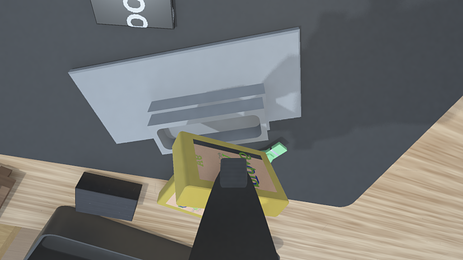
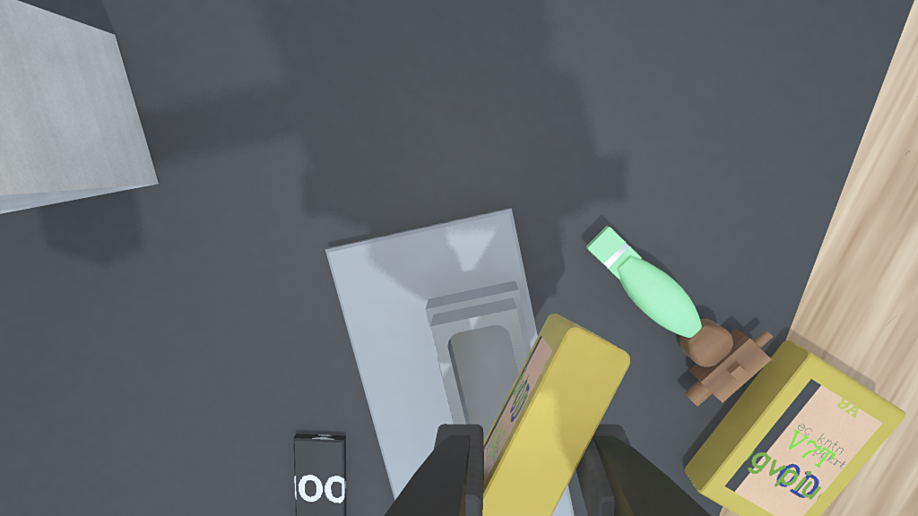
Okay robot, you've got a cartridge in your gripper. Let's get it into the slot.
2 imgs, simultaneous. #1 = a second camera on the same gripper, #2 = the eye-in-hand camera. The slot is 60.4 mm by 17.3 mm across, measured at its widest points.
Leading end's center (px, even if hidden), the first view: [221, 150]
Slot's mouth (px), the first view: [209, 133]
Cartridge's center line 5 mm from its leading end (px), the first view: [223, 156]
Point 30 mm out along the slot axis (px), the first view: [205, 173]
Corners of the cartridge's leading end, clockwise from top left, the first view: [180, 130], [265, 152], [255, 166], [172, 147]
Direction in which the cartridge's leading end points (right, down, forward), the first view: [-0.23, -0.61, 0.76]
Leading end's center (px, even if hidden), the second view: [524, 416]
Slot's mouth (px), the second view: [498, 428]
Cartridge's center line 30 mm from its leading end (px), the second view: [532, 457]
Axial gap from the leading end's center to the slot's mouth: 7 mm
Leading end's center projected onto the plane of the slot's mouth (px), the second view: [521, 403]
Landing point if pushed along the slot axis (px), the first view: [222, 141]
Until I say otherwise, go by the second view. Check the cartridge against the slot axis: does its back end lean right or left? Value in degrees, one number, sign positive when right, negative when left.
-1
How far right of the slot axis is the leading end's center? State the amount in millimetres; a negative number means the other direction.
+7
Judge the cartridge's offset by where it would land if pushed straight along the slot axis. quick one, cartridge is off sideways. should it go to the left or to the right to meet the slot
to the left
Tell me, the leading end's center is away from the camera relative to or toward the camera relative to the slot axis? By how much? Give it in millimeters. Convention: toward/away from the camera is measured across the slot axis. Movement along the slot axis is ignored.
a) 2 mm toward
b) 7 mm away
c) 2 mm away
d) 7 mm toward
d
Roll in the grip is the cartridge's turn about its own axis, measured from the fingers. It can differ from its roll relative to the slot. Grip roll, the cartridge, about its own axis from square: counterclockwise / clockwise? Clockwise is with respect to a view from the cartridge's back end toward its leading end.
Clockwise
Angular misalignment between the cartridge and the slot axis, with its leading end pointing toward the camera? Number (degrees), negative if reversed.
-13
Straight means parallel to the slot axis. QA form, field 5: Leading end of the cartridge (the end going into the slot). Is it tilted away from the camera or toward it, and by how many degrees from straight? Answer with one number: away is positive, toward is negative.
13°
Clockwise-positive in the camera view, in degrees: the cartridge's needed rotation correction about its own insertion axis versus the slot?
-39°
